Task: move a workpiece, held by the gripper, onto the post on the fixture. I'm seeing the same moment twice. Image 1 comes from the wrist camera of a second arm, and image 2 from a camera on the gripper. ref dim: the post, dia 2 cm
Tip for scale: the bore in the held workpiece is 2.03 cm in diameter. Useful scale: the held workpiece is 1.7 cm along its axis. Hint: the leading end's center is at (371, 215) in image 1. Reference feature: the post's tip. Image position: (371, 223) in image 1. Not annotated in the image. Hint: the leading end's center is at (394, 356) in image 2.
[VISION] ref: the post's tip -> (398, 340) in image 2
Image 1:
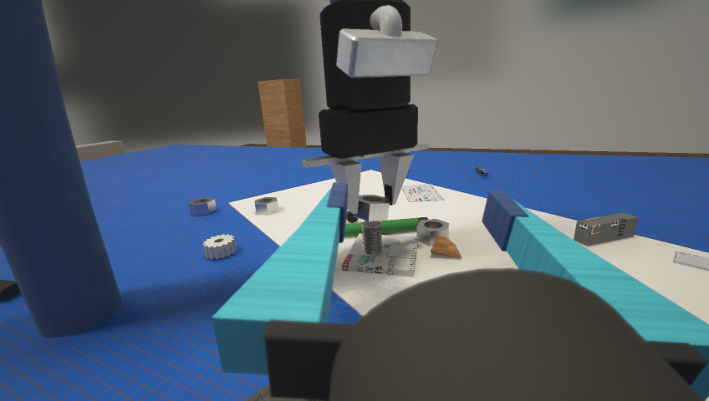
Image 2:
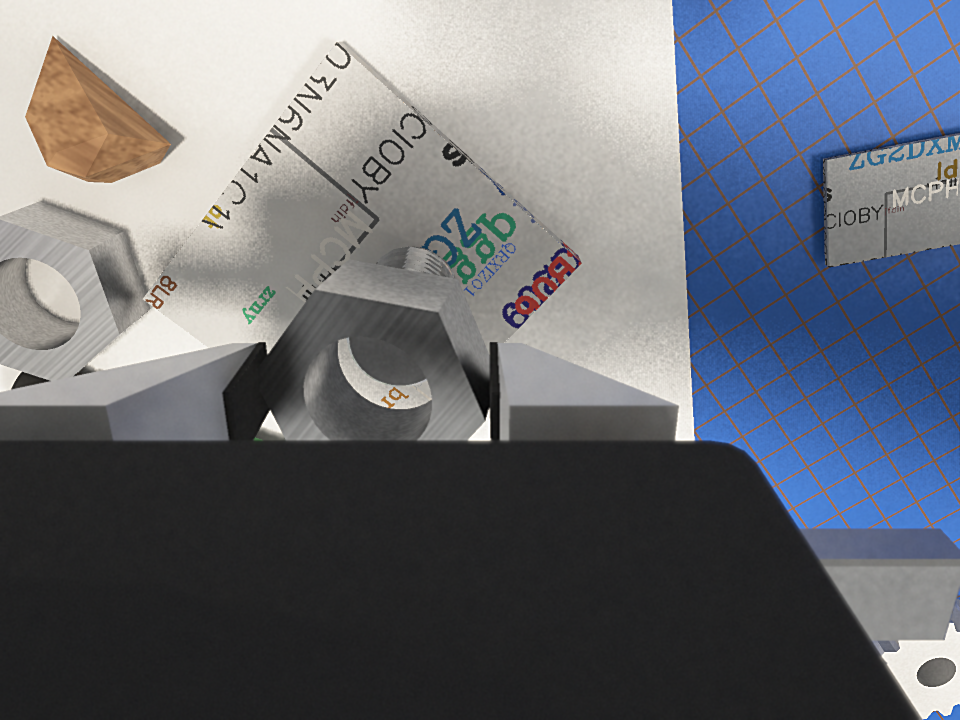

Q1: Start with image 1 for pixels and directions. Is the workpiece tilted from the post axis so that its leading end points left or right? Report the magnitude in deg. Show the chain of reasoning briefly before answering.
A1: Leading end at (371, 215)
10 mm back along its center line: (372, 206)
If it were straight, that would be at (370, 206)
The difference has a component of 1.3 px right
At about 1.04 px/mm, that's 1.3 / 1.04 = 1.2 mm
Its rear end leans asin(1.2 / 10) = 7° that way, so its leading end points left
=> left, 7 deg
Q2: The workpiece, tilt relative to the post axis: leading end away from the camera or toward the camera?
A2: toward
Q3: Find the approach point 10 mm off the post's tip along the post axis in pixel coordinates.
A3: (371, 213)
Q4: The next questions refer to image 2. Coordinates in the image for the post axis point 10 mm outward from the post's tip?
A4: (392, 361)
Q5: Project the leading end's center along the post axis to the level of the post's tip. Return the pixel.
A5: (398, 340)
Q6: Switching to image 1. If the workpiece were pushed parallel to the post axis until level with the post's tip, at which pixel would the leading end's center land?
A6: (371, 223)
